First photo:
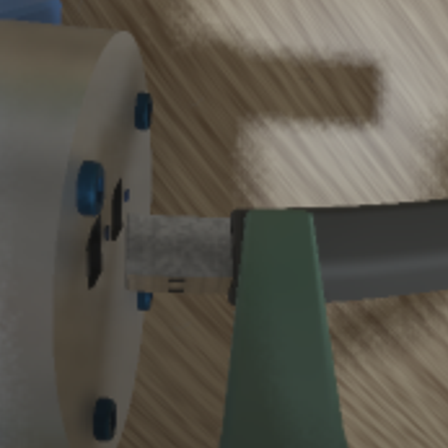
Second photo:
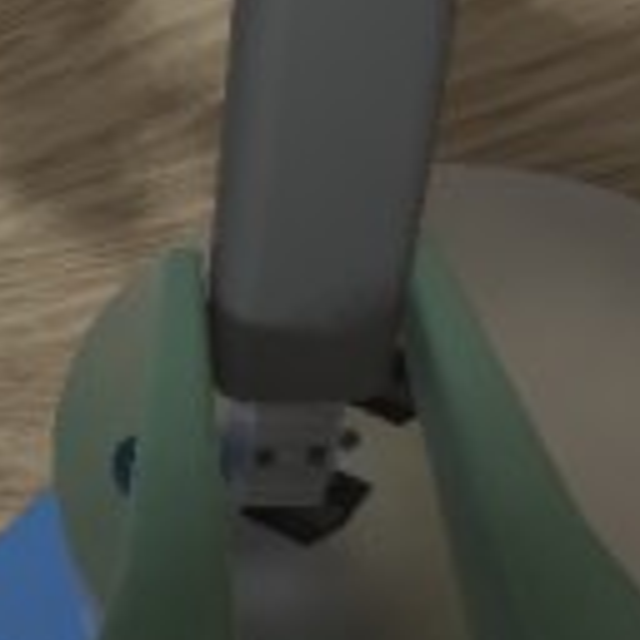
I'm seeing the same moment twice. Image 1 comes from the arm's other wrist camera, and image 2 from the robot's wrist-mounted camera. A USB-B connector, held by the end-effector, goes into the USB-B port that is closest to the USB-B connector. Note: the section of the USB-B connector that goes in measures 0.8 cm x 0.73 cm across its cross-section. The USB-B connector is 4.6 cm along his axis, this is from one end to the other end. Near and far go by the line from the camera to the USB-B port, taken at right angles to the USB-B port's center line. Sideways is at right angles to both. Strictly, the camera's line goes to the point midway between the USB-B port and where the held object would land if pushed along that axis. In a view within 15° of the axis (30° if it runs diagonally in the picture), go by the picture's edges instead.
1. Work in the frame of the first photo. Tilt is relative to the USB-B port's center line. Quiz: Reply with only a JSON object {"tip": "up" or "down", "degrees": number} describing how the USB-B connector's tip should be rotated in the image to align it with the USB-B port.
{"tip": "up", "degrees": 2.8}
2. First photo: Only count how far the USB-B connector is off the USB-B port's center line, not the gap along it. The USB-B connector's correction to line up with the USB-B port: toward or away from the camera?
Away
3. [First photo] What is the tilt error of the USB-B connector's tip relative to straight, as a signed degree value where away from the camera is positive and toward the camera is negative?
-8.0°
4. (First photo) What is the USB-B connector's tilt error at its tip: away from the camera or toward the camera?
The tip is off by 8.0° toward the camera.
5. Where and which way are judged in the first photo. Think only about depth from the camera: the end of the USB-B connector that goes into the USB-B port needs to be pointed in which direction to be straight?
Away from the camera
